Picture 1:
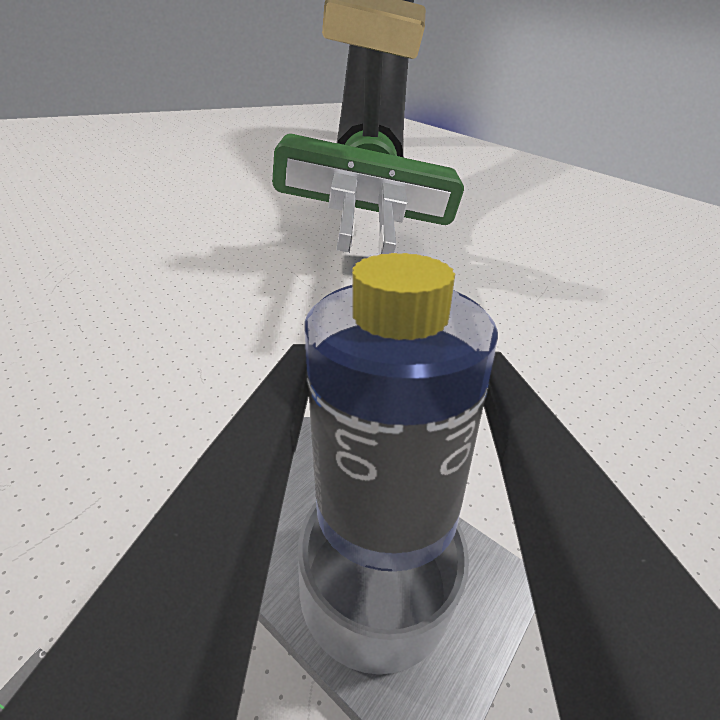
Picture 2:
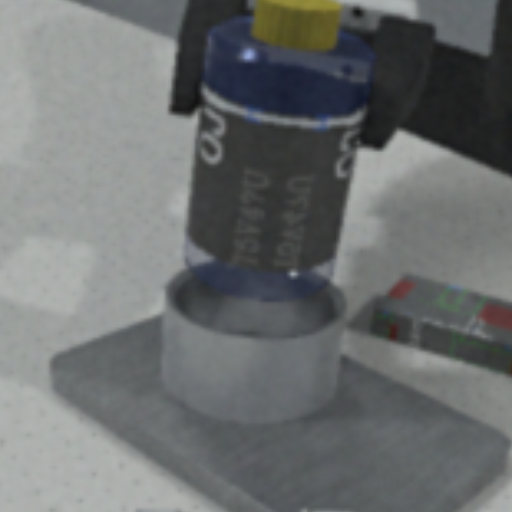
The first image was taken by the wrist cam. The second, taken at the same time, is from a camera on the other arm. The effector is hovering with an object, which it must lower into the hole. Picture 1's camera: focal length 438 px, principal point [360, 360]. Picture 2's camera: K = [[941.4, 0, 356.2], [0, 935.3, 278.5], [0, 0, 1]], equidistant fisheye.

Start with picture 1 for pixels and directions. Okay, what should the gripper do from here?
Swing the object's top 4° to the right and 4° nearer to the camera, pivoting on its bottom. Move the object 6 mm nearer to the camera. Then push it straight in.
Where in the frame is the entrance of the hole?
[383, 544]
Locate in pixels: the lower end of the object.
[386, 508]
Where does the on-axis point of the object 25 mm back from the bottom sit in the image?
[390, 457]
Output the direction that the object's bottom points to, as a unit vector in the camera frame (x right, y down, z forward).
[-0.01, 0.83, 0.55]
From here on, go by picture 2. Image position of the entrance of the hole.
[256, 295]
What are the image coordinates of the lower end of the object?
[257, 264]
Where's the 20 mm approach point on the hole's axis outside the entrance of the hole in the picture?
[260, 240]
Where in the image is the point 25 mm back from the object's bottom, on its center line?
[268, 195]
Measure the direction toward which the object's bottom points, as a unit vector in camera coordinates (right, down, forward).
[-0.18, 0.86, 0.48]
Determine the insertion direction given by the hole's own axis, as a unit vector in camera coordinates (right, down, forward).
[-0.12, 0.90, 0.42]
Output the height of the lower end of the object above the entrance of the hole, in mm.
14
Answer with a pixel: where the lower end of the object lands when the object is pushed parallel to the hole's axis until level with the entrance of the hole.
[254, 302]
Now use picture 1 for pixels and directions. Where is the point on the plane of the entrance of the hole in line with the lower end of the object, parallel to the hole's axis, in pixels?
[382, 529]
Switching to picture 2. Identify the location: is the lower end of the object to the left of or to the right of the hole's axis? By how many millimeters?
0 mm
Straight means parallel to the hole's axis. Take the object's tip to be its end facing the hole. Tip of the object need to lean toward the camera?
Yes
